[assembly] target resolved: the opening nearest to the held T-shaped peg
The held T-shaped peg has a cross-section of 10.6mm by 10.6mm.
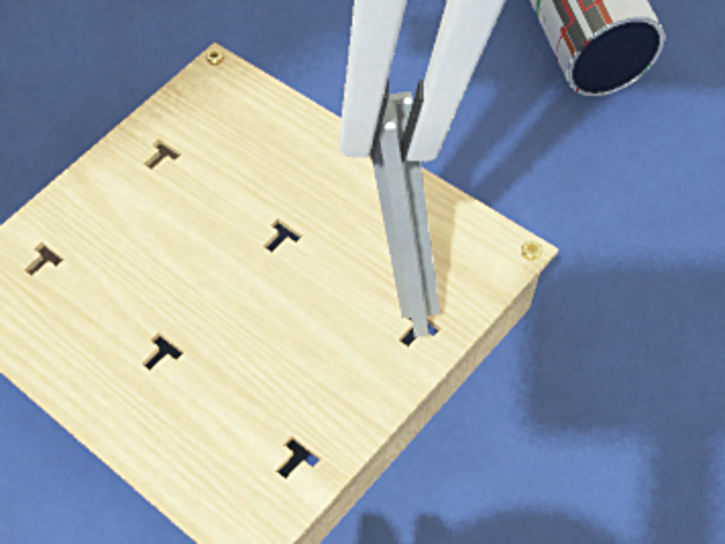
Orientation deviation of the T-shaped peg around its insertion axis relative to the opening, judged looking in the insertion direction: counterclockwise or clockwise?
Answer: counterclockwise
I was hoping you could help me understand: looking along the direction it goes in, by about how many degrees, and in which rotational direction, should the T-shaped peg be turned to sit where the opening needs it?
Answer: 40° clockwise
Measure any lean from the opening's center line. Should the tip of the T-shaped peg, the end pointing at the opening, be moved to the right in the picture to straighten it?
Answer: No
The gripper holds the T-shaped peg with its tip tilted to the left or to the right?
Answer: The tip is tilted to the right.
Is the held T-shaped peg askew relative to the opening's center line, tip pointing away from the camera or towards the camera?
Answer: Towards
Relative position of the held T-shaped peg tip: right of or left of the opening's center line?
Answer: Right
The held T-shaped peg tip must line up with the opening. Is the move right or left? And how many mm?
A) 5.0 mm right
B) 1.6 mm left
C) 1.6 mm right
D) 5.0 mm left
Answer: B
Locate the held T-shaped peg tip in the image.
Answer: [421, 323]
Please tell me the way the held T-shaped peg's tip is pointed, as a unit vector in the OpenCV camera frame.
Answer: [0.23, 0.53, 0.82]
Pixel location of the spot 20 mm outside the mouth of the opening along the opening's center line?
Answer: [418, 291]
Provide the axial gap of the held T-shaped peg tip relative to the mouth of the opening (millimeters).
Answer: 5.9
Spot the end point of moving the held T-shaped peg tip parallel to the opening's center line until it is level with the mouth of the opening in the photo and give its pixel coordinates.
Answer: [420, 334]
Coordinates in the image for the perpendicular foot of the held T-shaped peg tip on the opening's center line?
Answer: [415, 319]
